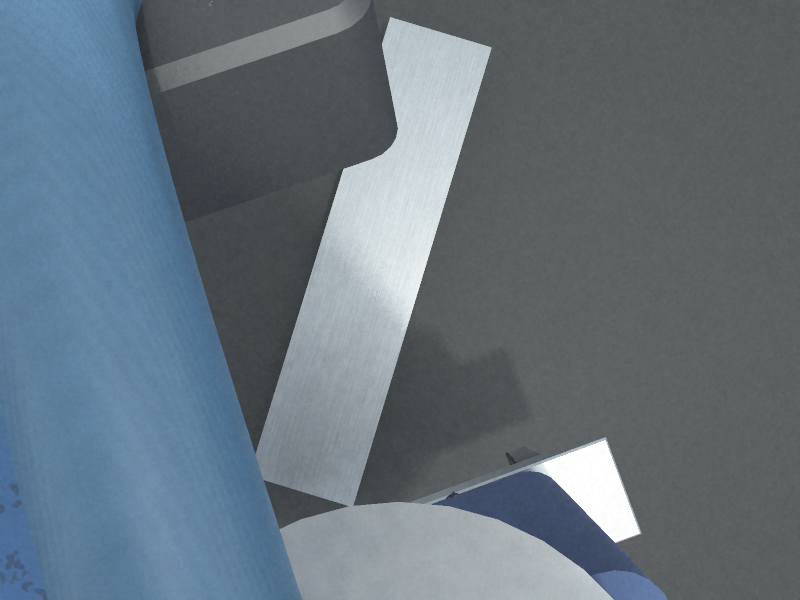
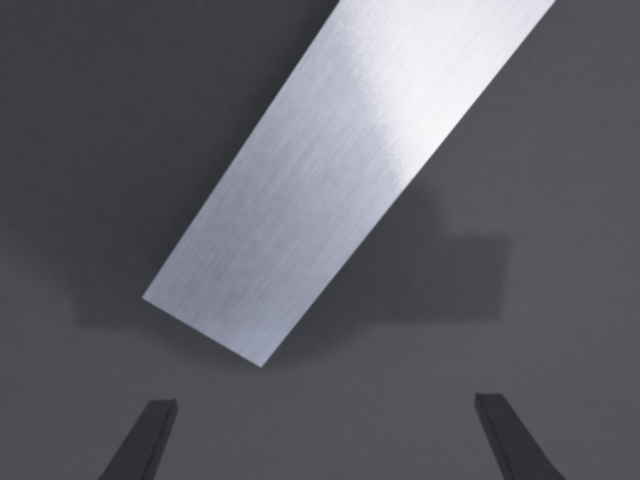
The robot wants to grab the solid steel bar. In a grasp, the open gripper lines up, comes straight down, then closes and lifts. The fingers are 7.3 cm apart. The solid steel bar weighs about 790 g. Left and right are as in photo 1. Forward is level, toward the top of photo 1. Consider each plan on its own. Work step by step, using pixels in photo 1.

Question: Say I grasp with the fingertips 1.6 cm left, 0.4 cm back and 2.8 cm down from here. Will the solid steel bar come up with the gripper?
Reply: Open fingertips: [259, 522] and [449, 453]
Their height above the table: 0.6 cm
Way in: clear.
The fingers overlap it by 1.0 cm from their tips.
They meet a corner or a slope.
That's too steep for friction to hold.
Answer: No.

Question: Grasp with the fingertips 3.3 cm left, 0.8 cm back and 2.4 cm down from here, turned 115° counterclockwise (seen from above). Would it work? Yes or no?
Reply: Open fingertips: [233, 429] and [378, 576]
Their height above the table: 1.0 cm
Way in: clear.
The fingers overlap it by 0.6 cm from their tips.
They meet a corner or a slope.
That's too steep for friction to hold.
Answer: No

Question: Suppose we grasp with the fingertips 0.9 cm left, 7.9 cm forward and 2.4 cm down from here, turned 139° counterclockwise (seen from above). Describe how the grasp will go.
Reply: Open fingertips: [278, 221] and [467, 293]
Their height above the table: 1.0 cm
Way in: clear.
The fingers overlap it by 0.6 cm from their tips.
Width at the pads: 3.7 cm
Once gripped, the pads press on it head-on.
Weight: about 790 g
Center of mass: [372, 261], 0.2 cm horizontally from the middle of where it's gripped
The pads can hold that.
Answer: It's held firmly, and lifts cleanly.
